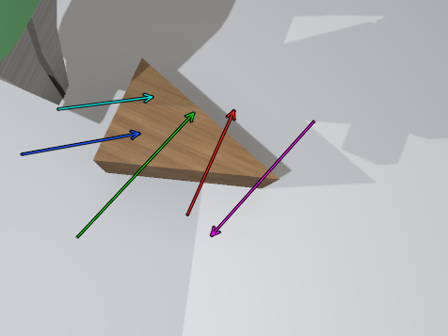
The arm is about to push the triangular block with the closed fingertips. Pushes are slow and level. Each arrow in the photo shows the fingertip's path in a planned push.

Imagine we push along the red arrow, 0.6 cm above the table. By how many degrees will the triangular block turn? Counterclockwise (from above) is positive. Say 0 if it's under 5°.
56
